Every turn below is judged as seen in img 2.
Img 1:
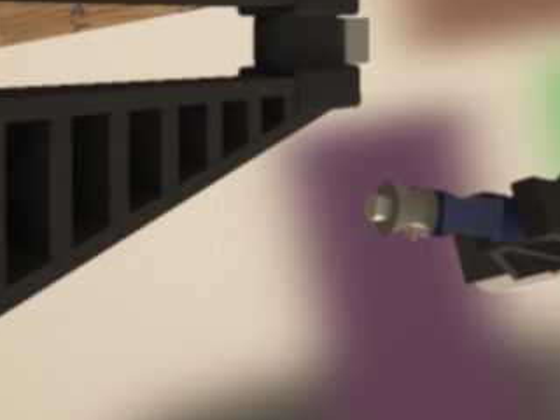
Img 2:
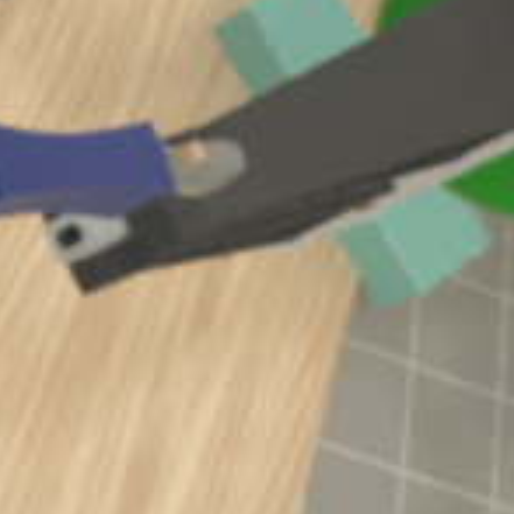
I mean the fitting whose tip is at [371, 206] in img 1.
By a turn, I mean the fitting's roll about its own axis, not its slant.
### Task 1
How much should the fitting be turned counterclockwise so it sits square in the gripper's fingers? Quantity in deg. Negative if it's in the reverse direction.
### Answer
-22

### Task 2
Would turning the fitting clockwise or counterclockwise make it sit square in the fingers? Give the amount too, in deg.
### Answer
clockwise, 22 degrees
